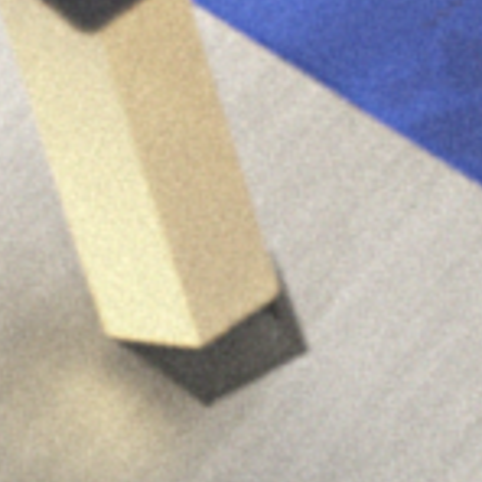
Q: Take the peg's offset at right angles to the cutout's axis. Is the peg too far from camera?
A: No

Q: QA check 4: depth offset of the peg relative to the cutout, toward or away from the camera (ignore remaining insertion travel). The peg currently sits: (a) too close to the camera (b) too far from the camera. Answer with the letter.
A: a

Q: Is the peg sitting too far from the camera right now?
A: No

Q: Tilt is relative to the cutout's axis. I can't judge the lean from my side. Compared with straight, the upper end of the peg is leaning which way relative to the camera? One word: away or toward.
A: away

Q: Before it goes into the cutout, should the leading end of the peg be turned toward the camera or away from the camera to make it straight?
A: away

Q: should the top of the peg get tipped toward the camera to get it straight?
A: yes

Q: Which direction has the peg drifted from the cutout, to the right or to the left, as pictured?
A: It has drifted to the left.

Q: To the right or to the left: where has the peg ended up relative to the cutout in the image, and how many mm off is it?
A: To the left, 1 mm

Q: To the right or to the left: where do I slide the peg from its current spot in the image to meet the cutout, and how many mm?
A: To the right, 1 mm

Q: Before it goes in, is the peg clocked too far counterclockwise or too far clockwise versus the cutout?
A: counterclockwise

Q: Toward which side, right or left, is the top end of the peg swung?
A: left

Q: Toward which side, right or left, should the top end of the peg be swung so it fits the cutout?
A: right
